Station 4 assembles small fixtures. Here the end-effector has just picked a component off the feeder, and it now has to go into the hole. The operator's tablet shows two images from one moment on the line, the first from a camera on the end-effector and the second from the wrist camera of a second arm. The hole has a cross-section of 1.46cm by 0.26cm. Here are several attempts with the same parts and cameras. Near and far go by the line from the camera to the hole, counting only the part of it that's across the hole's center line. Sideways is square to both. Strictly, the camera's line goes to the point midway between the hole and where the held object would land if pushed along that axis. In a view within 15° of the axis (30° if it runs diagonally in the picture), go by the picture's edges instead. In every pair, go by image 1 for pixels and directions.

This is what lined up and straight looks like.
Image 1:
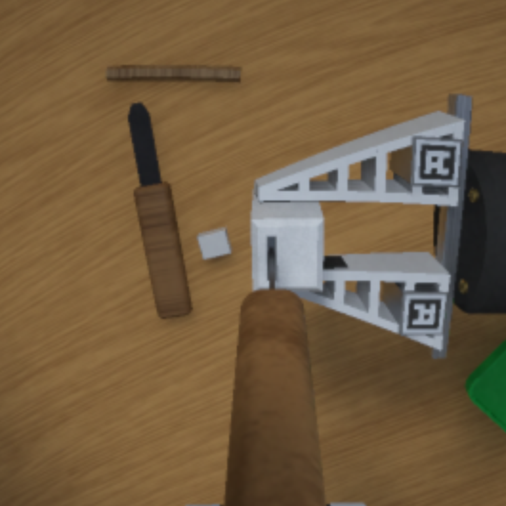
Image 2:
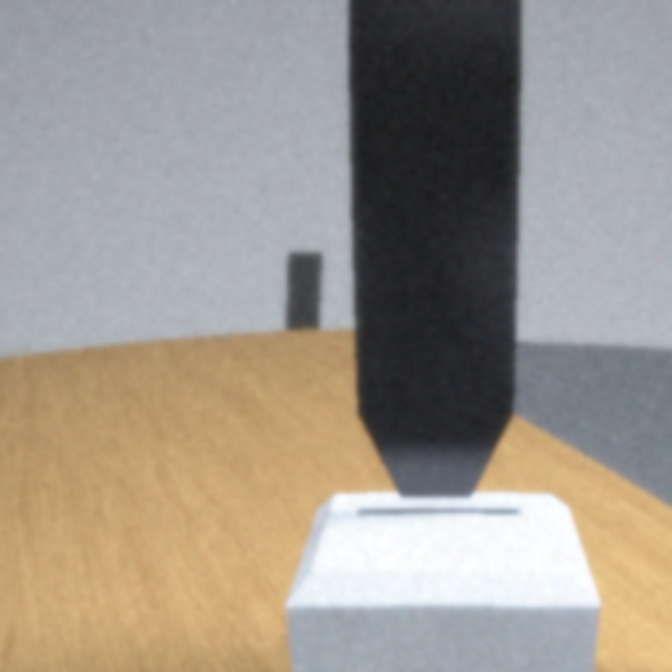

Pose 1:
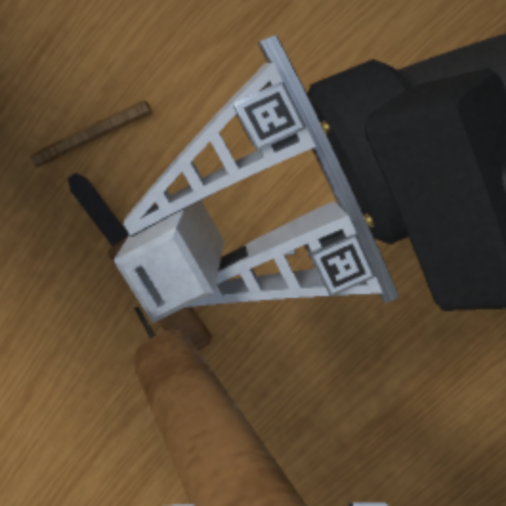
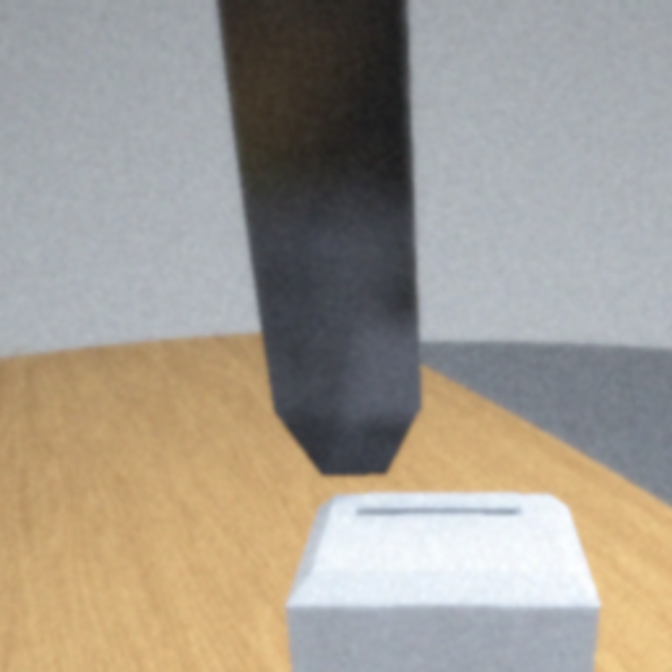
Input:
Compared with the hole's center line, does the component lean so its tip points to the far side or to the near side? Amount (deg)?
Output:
far side, 14 degrees
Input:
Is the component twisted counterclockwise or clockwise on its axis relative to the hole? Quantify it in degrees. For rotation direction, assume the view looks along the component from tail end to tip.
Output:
clockwise, 1 degree
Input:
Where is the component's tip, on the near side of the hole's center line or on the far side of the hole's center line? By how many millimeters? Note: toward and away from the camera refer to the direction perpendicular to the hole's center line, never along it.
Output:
far side, 10 mm

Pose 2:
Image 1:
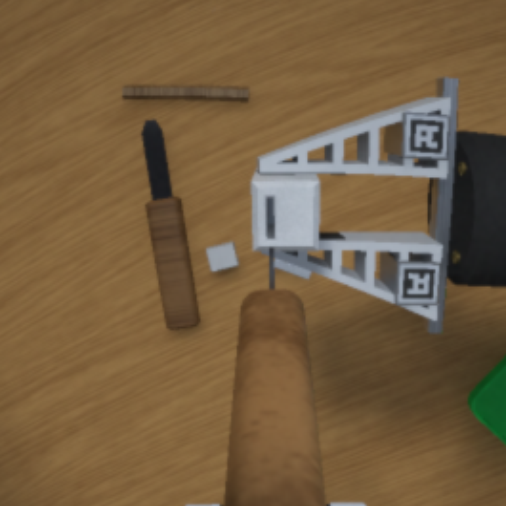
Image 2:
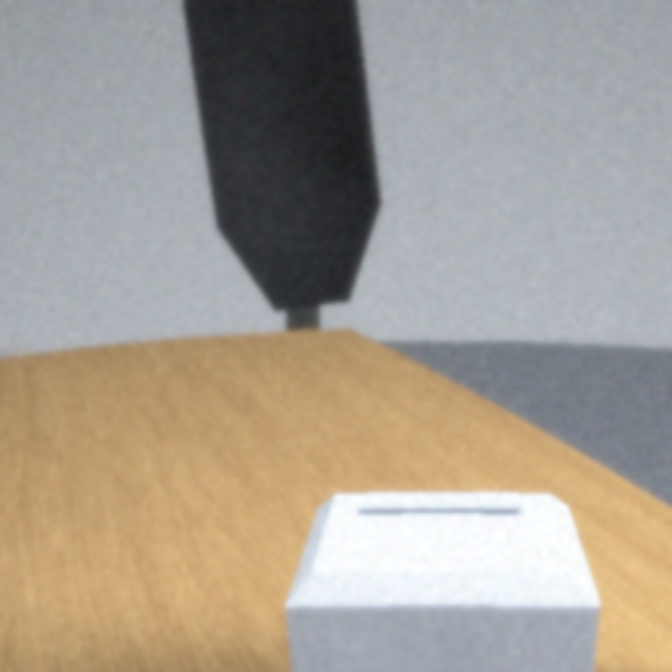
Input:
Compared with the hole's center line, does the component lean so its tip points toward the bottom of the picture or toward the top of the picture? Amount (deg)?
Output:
up, 6 degrees
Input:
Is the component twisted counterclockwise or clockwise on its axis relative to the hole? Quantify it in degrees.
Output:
0 degrees
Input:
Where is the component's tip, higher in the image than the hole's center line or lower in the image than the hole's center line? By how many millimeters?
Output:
lower, 10 mm
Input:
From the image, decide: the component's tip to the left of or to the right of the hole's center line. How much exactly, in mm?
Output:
right, 1 mm

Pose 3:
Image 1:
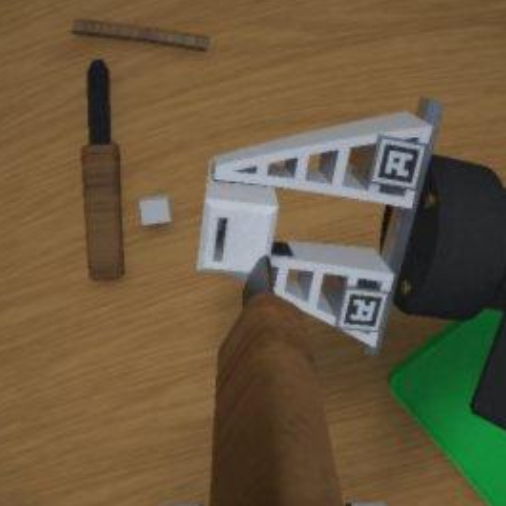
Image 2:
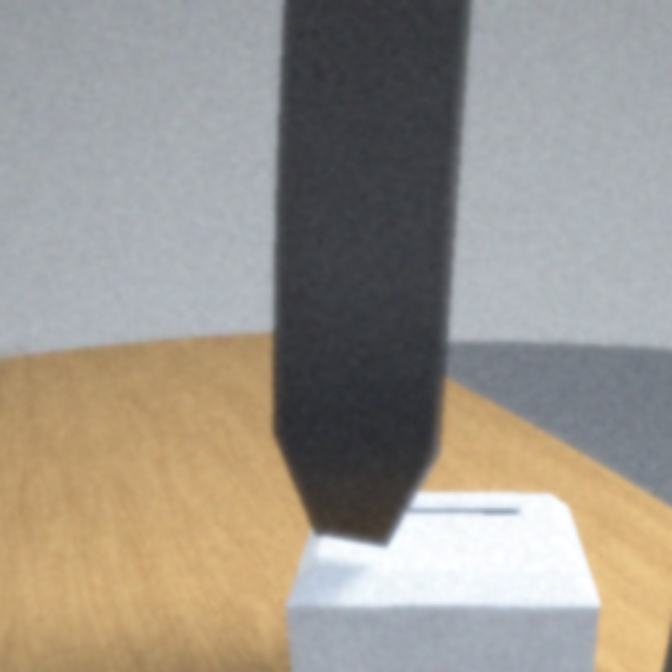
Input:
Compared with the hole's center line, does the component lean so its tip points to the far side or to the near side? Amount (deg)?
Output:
far side, 4 degrees
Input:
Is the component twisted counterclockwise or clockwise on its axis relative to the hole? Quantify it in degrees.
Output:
clockwise, 22 degrees
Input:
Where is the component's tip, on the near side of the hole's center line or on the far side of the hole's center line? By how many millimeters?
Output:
far side, 8 mm
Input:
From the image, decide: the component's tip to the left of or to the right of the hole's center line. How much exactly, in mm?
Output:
right, 10 mm
